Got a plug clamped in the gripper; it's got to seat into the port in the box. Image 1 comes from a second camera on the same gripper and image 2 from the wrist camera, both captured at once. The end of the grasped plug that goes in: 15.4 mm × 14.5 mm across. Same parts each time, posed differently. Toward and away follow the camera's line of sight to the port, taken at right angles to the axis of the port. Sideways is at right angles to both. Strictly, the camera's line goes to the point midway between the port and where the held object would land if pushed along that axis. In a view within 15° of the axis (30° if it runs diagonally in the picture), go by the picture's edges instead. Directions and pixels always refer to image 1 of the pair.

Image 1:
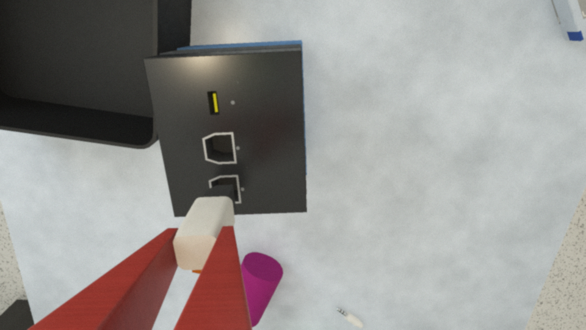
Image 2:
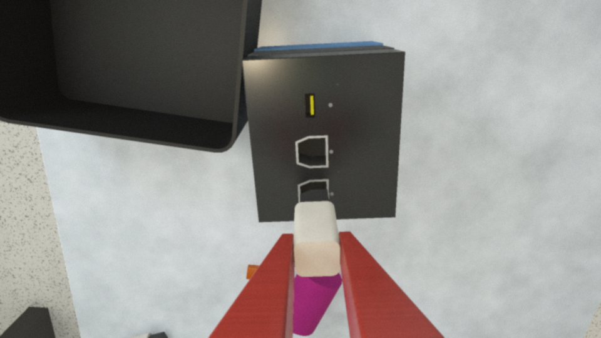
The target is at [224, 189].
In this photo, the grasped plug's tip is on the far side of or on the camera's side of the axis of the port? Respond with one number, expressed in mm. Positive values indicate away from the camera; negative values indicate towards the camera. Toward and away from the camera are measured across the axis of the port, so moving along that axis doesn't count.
0.0
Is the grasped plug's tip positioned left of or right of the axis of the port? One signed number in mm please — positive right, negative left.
0.0
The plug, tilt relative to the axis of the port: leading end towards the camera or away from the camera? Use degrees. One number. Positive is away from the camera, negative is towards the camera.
0
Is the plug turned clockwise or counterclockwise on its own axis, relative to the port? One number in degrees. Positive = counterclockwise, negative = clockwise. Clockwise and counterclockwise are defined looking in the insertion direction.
0
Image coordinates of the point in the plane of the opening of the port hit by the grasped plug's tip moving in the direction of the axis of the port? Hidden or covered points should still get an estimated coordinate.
[224, 189]

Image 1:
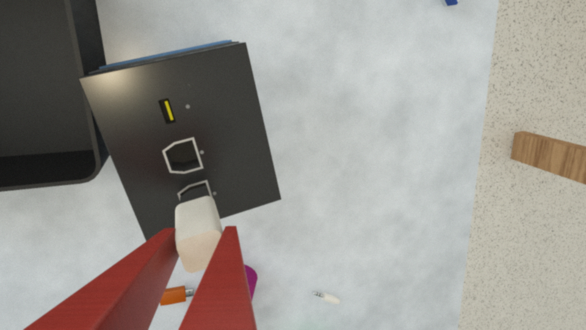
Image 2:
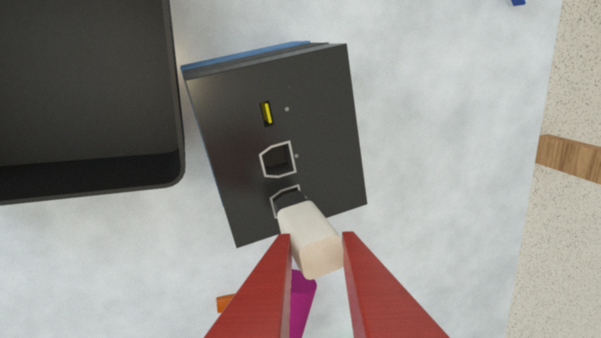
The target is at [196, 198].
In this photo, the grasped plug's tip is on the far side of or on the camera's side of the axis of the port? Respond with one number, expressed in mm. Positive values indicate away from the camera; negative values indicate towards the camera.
0.1
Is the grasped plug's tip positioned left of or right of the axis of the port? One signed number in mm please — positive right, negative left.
-0.1
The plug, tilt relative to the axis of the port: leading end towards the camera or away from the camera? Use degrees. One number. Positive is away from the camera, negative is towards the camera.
0
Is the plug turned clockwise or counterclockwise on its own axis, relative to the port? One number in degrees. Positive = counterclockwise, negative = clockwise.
0
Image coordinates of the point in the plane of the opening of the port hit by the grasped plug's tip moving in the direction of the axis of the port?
[196, 198]

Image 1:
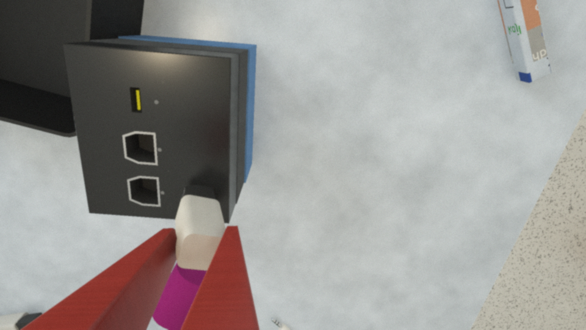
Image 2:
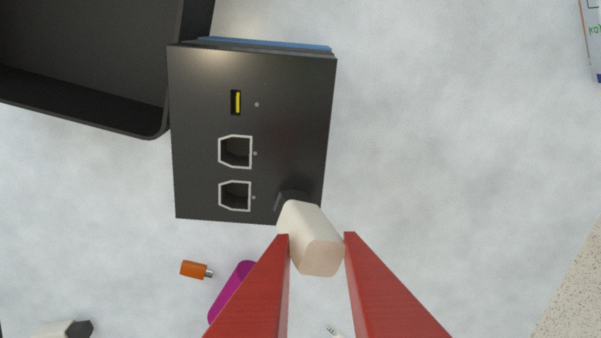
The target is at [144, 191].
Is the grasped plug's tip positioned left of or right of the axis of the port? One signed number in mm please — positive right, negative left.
24.0
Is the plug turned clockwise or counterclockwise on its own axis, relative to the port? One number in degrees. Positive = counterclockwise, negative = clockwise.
-16
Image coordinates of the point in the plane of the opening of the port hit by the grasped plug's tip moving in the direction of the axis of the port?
[197, 195]

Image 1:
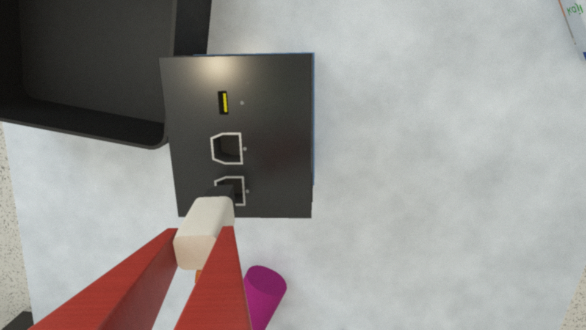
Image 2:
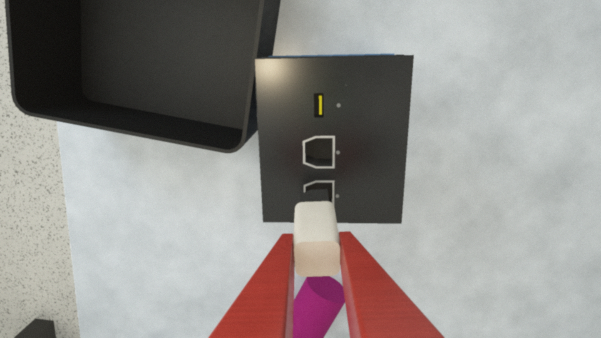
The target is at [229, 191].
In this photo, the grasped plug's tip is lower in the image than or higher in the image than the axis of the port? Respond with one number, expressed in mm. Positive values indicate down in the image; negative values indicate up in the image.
0.3
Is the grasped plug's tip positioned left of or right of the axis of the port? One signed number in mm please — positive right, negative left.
-2.5
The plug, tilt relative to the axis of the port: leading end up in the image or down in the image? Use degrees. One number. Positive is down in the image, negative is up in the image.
-5
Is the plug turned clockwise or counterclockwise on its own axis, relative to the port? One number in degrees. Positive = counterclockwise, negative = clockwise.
2
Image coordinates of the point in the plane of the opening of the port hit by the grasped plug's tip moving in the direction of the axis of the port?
[225, 191]

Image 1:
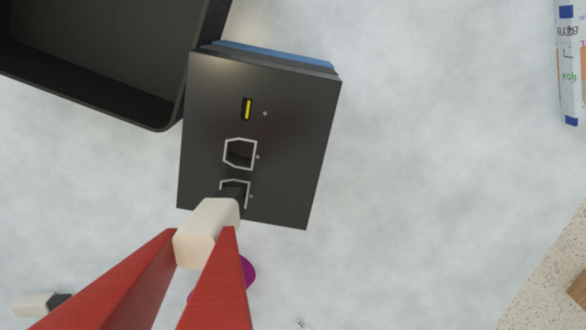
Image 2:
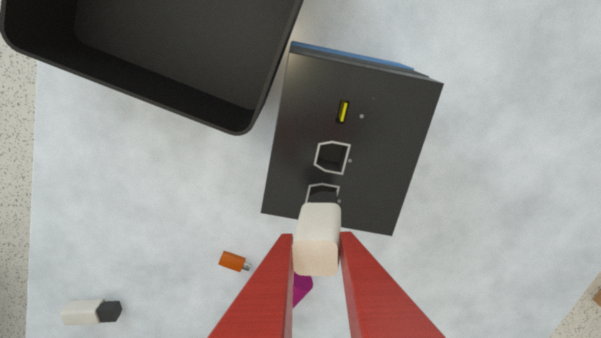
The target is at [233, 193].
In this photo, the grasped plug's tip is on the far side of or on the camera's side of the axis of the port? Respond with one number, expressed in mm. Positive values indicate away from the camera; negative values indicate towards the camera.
-1.7
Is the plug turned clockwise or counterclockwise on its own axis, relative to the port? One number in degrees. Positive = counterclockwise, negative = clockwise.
14
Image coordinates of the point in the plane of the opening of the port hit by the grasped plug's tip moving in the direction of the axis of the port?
[234, 190]
